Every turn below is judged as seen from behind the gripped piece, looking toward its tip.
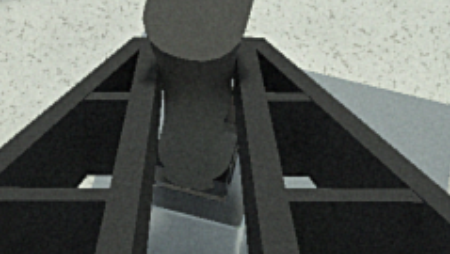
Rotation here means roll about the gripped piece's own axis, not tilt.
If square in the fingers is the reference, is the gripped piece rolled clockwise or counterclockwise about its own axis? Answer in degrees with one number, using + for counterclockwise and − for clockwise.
-15
